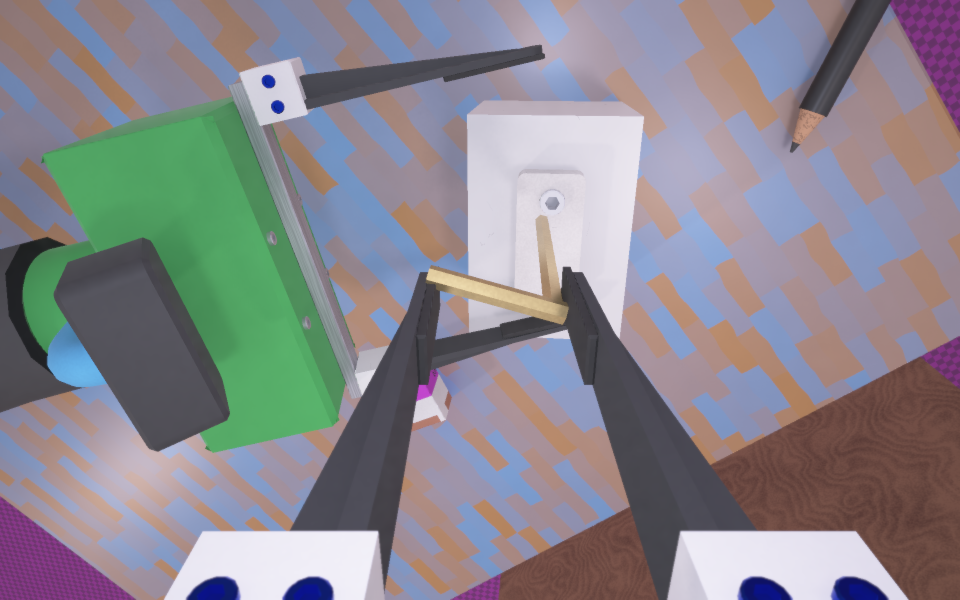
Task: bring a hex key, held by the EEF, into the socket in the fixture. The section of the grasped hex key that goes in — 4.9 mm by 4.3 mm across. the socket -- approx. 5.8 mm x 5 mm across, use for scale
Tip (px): (541, 221)
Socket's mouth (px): (552, 203)
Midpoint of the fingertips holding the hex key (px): (500, 286)
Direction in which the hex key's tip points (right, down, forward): [0.07, -0.37, 0.93]
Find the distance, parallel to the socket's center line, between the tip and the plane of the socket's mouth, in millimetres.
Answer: Unclear from nearly end-on: probably 11 to 34 mm. A side view would settle it.
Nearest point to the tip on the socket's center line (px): (553, 219)
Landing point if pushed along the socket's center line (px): (542, 204)
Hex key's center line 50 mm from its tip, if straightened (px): (540, 271)
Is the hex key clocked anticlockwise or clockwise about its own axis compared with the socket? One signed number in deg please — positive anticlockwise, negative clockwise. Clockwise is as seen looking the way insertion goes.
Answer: -15
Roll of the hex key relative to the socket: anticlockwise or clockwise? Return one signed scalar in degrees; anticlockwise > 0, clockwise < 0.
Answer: -15
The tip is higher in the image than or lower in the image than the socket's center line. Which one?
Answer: Lower
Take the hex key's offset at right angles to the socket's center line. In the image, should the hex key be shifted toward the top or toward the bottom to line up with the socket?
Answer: Toward the top
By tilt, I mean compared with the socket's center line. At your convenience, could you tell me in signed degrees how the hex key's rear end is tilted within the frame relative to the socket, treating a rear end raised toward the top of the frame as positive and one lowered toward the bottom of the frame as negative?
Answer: +2°
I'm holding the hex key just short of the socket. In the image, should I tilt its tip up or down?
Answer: Up
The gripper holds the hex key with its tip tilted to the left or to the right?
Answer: The tip is tilted to the left.
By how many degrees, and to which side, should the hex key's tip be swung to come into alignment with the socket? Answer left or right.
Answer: 2 degrees, right
